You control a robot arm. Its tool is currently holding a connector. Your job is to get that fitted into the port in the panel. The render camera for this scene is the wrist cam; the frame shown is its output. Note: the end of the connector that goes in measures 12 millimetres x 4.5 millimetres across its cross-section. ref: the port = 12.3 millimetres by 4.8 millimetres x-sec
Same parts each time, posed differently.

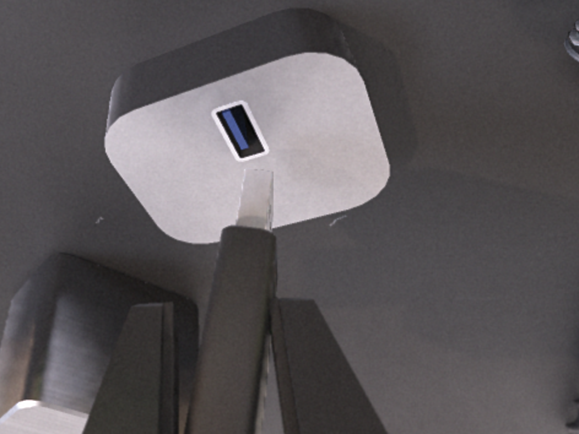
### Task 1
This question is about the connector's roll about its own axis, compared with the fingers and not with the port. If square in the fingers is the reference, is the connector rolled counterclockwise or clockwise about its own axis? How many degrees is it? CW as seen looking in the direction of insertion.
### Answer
Counterclockwise, 1 degree
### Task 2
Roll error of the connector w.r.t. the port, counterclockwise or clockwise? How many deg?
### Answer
Clockwise, 17 degrees
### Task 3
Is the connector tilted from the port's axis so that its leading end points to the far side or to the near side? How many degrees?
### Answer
Near side, 5 degrees
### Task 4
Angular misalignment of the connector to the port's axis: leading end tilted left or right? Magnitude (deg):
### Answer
Right, 14 degrees
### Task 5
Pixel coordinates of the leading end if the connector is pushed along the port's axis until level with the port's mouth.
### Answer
(254, 154)

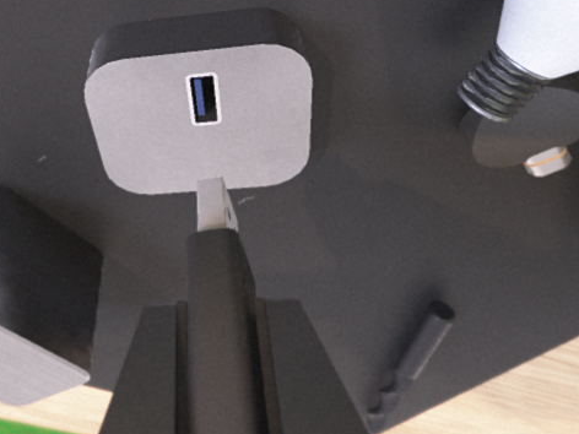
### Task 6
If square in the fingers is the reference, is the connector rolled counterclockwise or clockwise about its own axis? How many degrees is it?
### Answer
Counterclockwise, 9 degrees
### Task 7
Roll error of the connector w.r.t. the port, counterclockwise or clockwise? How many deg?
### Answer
Counterclockwise, 9 degrees
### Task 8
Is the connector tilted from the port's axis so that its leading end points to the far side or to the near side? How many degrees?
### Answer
0 degrees
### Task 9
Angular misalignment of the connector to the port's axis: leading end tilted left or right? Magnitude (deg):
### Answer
0 degrees
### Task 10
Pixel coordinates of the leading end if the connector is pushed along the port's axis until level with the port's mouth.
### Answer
(210, 108)

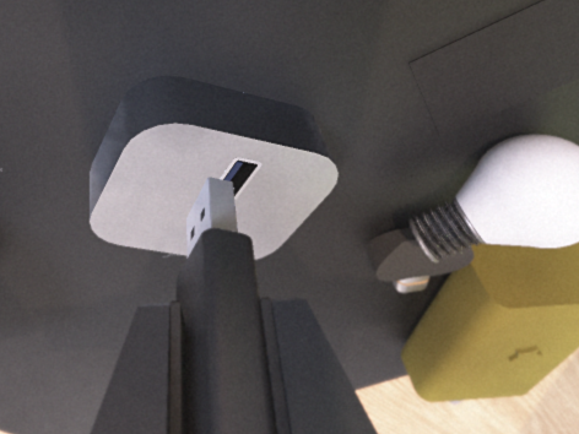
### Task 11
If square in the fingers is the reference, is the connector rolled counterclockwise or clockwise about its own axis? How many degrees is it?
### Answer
Clockwise, 24 degrees
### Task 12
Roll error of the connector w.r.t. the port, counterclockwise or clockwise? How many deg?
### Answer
Counterclockwise, 5 degrees
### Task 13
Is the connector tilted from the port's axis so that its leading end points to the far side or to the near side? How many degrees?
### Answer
Far side, 4 degrees
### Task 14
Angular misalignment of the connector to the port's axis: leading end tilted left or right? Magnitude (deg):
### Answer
Right, 5 degrees
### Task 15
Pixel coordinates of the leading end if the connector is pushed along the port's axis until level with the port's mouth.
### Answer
(199, 150)

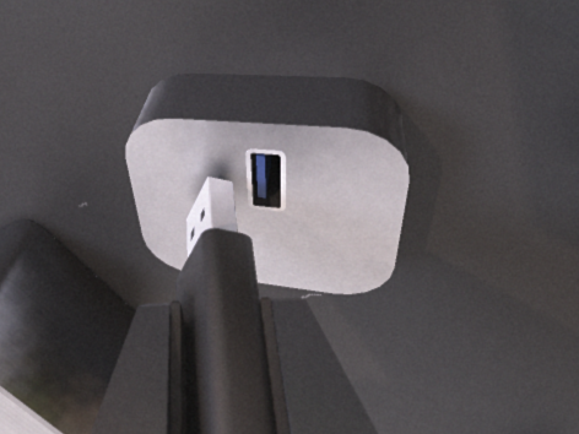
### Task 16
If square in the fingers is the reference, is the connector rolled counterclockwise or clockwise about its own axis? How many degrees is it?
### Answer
Clockwise, 24 degrees
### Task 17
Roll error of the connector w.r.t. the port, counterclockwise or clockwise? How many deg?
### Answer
Clockwise, 24 degrees
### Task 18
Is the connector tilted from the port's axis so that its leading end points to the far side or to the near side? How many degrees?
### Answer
Near side, 2 degrees
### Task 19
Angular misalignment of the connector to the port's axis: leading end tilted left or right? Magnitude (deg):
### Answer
Left, 13 degrees
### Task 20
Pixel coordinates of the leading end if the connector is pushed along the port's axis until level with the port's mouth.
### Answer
(210, 192)

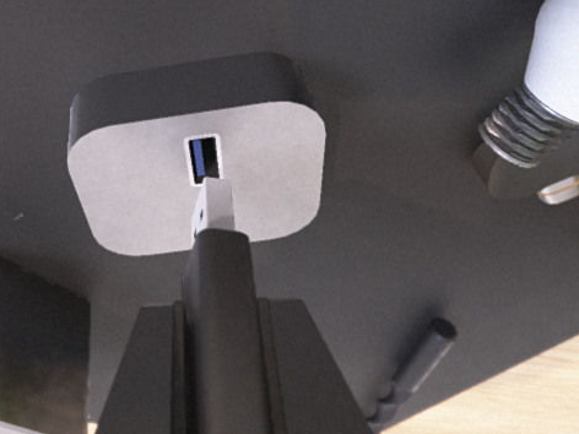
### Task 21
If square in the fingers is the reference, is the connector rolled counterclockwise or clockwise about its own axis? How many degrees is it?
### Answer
Clockwise, 17 degrees
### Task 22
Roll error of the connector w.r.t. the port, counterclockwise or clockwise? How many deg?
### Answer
Clockwise, 17 degrees
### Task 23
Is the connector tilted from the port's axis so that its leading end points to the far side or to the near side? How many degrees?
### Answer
Far side, 3 degrees
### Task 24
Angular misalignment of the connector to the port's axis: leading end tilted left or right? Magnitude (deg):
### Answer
Right, 5 degrees
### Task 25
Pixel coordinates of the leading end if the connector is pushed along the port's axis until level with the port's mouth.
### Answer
(204, 169)

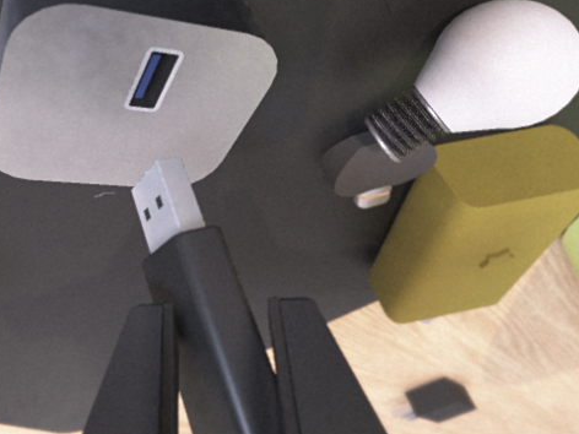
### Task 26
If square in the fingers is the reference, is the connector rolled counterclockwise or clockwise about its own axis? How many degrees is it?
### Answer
Clockwise, 31 degrees
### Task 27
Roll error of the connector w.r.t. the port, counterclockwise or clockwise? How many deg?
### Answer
Counterclockwise, 3 degrees
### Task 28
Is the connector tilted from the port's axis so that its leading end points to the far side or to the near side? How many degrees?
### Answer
Near side, 19 degrees
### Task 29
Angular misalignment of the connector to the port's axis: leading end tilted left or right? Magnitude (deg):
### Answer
Left, 4 degrees
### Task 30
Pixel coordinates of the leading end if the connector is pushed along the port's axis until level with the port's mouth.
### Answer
(141, 122)
